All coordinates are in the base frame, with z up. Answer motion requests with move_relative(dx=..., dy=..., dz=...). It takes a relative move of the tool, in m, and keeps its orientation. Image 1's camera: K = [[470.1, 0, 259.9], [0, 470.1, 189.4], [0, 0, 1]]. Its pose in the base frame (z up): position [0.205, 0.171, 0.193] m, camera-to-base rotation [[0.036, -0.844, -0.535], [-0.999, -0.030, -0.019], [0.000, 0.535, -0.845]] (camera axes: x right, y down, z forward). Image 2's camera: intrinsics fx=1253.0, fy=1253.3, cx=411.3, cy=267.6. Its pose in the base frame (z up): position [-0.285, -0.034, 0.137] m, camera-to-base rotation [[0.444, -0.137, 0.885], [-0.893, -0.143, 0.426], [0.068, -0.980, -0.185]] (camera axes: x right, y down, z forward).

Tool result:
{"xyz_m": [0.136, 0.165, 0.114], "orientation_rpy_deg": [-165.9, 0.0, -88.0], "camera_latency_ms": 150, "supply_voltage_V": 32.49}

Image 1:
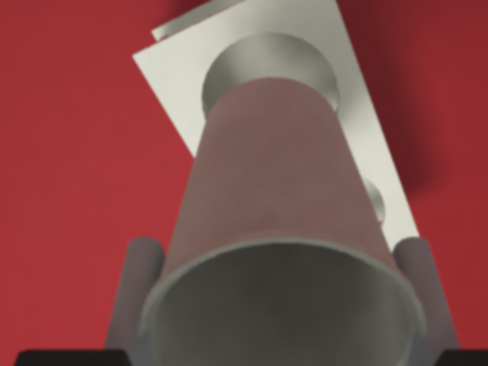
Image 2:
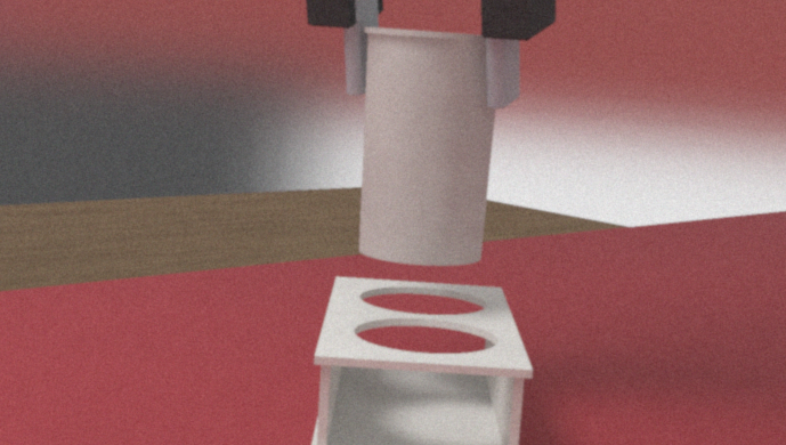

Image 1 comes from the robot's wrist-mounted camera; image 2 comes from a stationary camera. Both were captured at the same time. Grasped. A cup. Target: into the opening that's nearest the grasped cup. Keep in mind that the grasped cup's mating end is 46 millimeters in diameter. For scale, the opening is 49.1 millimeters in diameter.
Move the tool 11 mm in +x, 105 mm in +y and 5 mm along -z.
move_relative(dx=0.011, dy=0.105, dz=-0.005)
